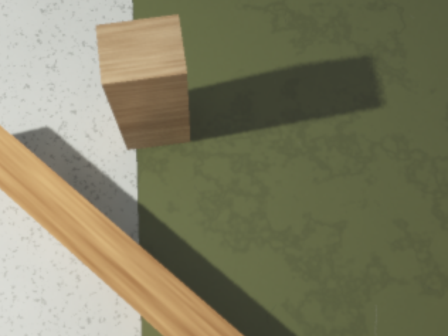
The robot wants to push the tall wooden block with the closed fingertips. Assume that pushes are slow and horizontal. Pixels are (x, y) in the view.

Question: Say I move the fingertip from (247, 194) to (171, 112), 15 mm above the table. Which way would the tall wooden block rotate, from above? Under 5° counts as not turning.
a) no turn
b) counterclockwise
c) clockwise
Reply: b
